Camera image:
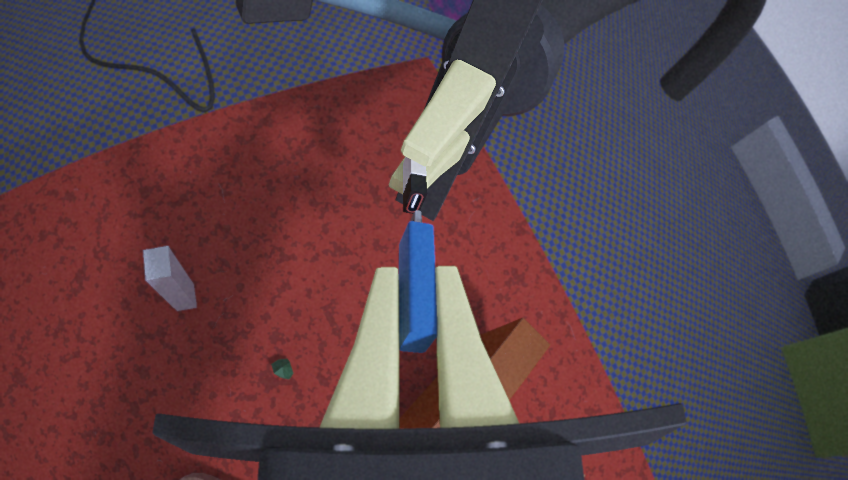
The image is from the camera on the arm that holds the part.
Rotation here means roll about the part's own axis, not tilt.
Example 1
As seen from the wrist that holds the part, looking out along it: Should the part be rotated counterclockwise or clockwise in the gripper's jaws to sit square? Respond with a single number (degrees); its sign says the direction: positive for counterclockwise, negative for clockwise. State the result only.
16.4
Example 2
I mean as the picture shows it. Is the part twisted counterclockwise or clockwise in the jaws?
clockwise
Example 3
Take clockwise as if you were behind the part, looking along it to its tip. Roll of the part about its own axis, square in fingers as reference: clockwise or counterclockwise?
clockwise
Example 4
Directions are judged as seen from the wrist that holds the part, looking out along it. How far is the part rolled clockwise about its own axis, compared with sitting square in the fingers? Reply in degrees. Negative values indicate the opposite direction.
16.4
